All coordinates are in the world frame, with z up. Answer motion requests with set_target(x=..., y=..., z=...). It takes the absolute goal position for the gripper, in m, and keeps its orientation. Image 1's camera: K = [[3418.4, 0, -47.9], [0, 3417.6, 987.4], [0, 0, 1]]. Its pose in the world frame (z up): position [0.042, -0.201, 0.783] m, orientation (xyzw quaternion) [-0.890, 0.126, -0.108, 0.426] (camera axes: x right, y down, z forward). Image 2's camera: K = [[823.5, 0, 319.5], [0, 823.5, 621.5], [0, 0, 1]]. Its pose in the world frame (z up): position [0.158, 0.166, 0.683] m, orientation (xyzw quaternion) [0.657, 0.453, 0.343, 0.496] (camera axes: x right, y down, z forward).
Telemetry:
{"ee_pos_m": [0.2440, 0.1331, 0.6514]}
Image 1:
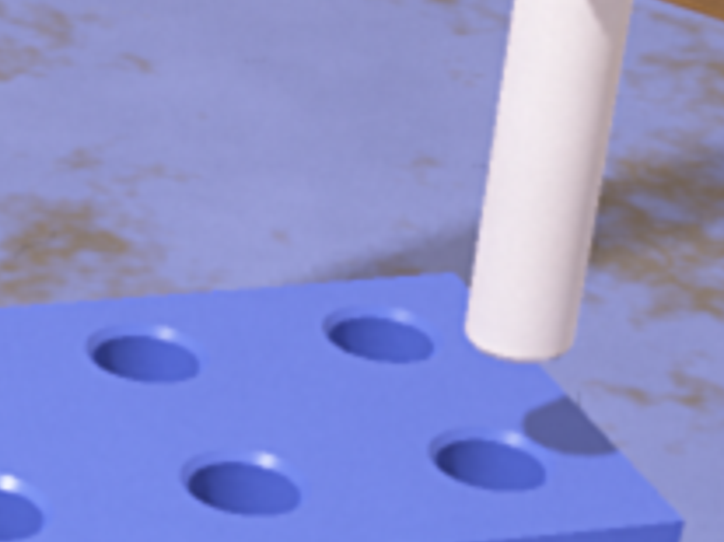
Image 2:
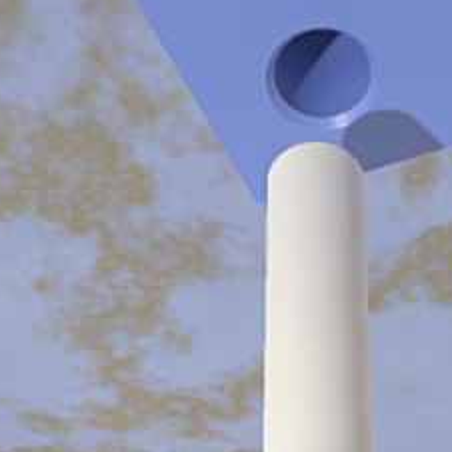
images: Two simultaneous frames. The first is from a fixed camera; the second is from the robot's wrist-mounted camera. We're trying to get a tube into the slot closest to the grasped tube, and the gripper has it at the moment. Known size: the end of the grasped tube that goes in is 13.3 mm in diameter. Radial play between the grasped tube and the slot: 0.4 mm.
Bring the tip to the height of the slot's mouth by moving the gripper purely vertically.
set_target(x=0.2440, y=0.1331, z=0.6344)
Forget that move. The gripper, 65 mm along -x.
set_target(x=0.1790, y=0.1331, z=0.6514)
